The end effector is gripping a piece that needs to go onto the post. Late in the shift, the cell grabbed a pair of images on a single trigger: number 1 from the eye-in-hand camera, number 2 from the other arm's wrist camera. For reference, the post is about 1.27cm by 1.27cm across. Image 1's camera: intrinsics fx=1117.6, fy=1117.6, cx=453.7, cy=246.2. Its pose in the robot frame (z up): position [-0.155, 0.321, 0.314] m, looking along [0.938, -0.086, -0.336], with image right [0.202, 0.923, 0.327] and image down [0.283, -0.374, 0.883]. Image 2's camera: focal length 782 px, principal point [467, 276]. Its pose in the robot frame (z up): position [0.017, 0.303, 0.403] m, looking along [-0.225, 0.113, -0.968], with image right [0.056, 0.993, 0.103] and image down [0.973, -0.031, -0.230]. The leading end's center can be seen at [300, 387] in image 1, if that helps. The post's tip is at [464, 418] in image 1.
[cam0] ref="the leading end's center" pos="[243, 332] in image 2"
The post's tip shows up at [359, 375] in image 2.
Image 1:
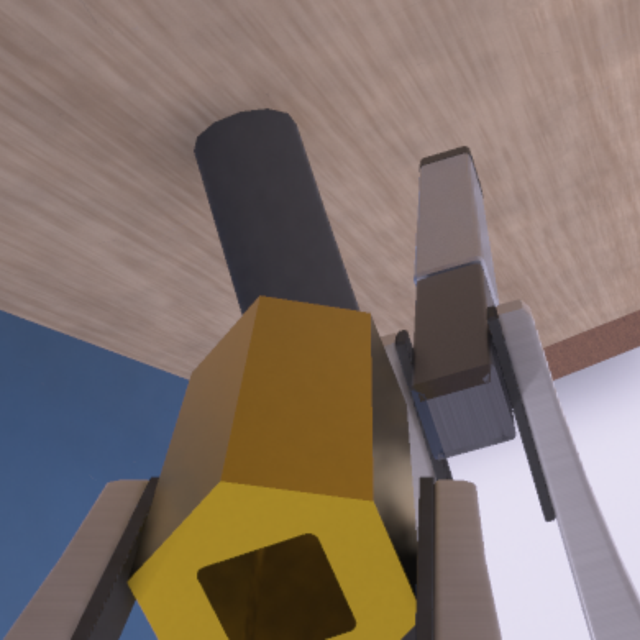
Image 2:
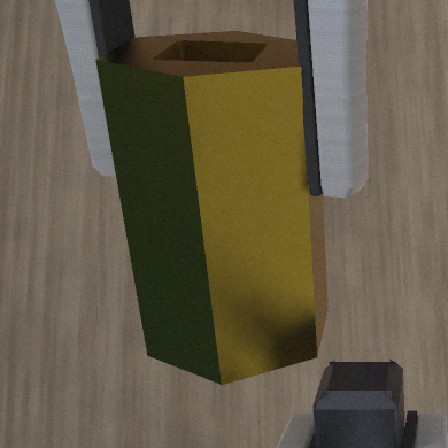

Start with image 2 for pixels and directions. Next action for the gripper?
Swing the piece's back end 5° farther from the camera, pivoting on its leading end. Move the piece 17.4 mm right and 16.3 mm closer to the camera. Then slide it straight on.
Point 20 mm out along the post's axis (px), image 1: [468, 488]
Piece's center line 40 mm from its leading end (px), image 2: [217, 93]
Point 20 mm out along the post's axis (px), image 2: [351, 254]
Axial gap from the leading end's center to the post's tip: 1.4 mm
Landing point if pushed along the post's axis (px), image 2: [244, 340]
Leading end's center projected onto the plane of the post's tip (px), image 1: [301, 383]
